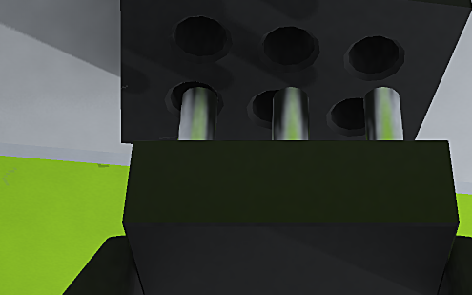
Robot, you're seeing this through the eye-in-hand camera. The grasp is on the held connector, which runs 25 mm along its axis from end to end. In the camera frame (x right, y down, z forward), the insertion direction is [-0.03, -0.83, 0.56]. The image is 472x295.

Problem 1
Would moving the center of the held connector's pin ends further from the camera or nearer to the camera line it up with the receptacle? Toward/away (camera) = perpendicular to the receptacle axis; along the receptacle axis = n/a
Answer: nearer
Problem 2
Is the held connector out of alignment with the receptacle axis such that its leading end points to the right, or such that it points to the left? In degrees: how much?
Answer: right, 2°
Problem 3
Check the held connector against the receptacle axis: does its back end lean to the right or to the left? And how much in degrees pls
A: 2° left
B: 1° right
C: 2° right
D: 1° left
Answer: A
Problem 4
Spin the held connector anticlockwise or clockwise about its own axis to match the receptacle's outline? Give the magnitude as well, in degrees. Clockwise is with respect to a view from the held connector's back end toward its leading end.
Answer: clockwise, 9°
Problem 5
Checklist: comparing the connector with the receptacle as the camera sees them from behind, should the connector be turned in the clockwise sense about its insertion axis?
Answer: Yes
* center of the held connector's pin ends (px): (290, 129)
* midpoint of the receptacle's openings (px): (281, 81)
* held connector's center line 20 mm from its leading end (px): (290, 251)
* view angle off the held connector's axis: 49°
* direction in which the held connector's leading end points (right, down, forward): [0.00, -0.84, 0.55]
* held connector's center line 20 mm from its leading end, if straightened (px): (295, 250)
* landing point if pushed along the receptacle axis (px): (289, 87)
